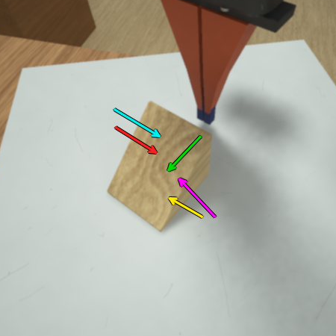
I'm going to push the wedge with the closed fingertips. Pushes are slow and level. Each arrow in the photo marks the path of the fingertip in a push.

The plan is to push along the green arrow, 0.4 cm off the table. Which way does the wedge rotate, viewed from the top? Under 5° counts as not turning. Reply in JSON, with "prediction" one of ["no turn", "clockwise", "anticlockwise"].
{"prediction": "no turn"}
